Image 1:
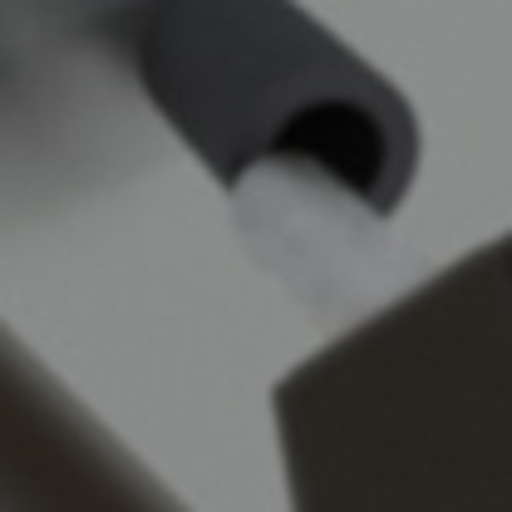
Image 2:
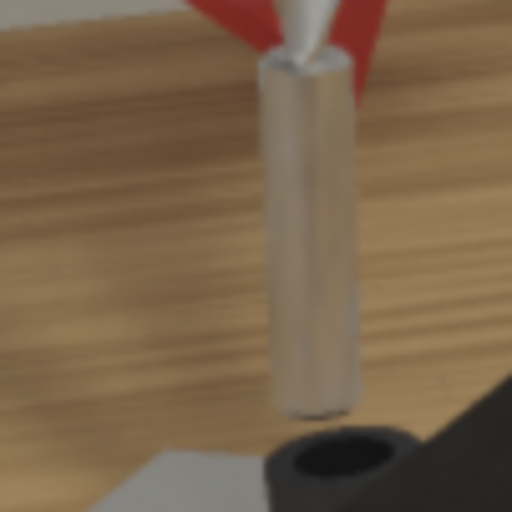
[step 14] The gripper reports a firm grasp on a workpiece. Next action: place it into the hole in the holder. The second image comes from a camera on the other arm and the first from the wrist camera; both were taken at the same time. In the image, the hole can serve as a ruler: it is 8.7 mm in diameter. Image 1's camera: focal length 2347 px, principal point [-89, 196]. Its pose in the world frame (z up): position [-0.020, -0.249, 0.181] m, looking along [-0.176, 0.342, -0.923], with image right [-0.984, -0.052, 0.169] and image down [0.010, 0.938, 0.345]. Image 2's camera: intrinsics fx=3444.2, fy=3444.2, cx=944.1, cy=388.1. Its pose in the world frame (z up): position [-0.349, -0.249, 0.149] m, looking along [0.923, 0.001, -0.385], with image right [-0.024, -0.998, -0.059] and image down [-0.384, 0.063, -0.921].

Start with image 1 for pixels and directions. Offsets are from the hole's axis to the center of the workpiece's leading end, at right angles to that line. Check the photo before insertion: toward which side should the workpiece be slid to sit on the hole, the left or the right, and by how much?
The right, 4.2 mm
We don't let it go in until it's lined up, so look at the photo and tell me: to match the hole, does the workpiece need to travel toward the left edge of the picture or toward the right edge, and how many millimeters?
Toward the right edge, 4.2 mm
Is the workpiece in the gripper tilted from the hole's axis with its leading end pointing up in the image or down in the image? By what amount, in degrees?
down, 5°
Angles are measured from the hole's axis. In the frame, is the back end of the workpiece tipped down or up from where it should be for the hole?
up
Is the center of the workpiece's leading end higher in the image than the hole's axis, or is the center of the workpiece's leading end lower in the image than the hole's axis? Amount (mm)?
lower, 2.3 mm
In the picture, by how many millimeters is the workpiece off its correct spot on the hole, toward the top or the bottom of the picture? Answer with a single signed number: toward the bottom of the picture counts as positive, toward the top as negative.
+2.3 mm
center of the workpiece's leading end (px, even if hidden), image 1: [279, 206]
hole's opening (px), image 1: [326, 157]
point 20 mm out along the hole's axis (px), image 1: [433, 264]
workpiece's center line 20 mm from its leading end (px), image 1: [369, 293]
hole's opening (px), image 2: [343, 457]
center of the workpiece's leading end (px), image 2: [316, 408]
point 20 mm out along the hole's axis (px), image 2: [313, 237]
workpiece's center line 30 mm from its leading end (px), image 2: [306, 70]
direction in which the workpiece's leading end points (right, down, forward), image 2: [-0.03, 0.94, 0.33]
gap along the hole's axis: 3.0 mm
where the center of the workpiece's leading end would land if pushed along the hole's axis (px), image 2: [321, 439]
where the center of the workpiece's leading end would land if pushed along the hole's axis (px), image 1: [266, 192]
